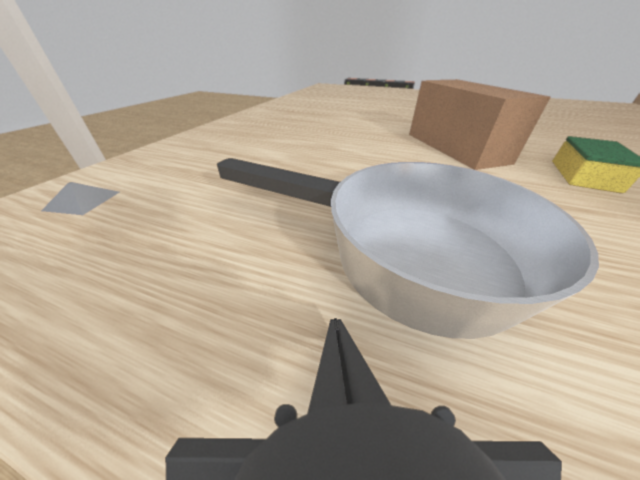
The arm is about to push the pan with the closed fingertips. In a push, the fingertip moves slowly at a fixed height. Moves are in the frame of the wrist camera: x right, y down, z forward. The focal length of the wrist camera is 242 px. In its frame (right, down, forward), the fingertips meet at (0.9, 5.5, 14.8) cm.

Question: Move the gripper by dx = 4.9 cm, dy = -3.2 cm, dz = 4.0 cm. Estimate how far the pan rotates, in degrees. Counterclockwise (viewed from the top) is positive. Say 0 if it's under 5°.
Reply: 0
